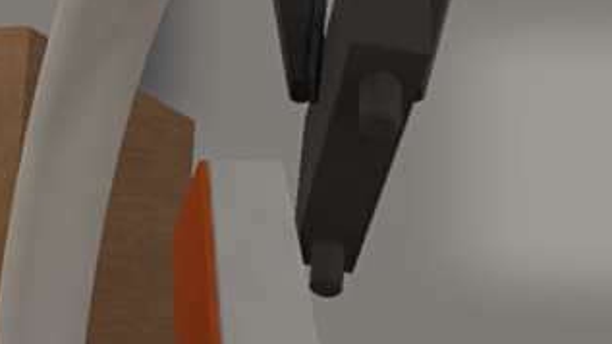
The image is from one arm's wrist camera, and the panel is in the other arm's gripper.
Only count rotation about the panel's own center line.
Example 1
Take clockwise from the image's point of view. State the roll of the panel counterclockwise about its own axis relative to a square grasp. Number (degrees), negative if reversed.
-13.4
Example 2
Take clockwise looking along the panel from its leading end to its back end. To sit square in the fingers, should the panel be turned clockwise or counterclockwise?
Counterclockwise
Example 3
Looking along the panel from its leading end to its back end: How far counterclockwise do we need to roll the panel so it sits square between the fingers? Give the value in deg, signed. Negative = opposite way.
13.4
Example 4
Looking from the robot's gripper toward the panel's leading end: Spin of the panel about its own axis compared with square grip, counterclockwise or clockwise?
Counterclockwise
